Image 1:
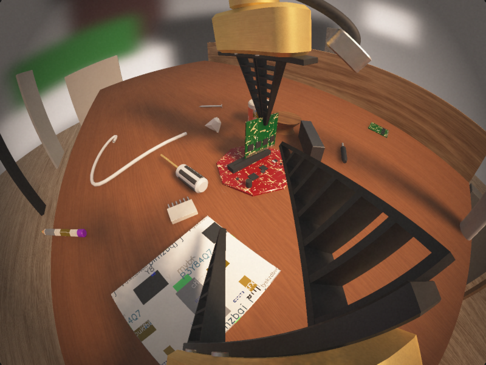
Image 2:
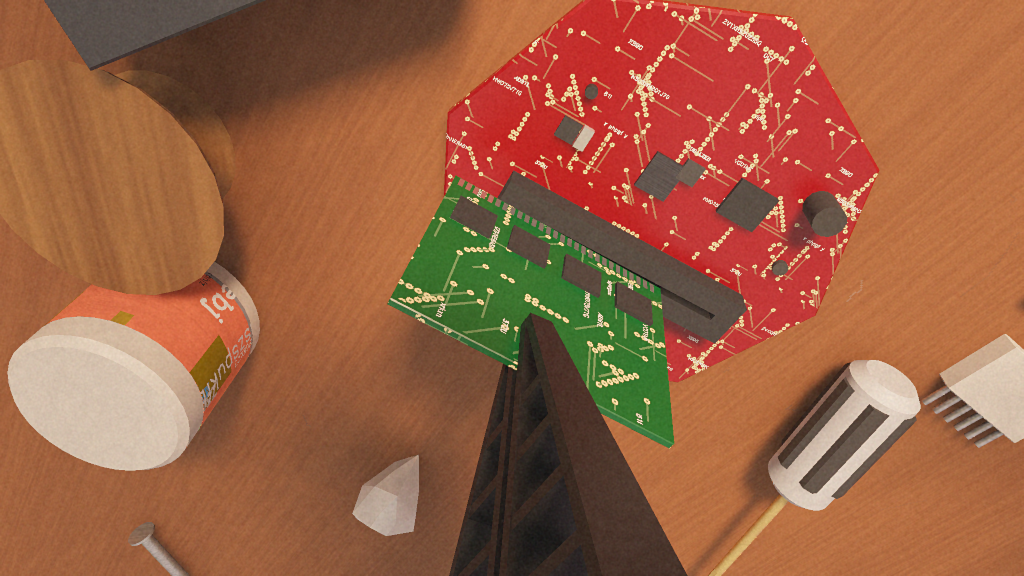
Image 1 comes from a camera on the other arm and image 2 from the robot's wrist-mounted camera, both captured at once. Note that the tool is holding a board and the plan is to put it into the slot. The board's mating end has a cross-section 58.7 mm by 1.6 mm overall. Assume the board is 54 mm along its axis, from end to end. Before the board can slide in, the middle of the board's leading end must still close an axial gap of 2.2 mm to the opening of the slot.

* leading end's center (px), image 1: (260, 151)
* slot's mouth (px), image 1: (250, 157)
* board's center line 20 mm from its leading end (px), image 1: (261, 139)
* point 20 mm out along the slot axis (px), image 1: (250, 145)
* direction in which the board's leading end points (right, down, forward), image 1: [-0.02, 0.74, 0.68]
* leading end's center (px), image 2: (559, 235)
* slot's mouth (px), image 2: (618, 267)
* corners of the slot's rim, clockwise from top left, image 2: (522, 212), (713, 314), (708, 319), (518, 218)
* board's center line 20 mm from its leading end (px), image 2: (552, 277)
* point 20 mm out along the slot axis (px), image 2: (621, 312)
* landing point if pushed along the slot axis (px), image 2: (559, 231)
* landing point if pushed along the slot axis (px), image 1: (260, 152)

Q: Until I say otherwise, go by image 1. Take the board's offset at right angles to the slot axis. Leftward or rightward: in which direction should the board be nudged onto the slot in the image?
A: Leftward

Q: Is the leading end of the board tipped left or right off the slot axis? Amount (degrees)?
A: left, 1°

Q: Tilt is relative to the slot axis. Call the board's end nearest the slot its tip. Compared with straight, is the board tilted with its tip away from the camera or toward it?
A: It's tilted with its tip toward the camera.

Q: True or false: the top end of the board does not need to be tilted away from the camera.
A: True

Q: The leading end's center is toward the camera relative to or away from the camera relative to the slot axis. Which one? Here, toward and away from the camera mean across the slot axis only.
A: away

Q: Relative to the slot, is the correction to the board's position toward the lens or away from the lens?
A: Toward the lens
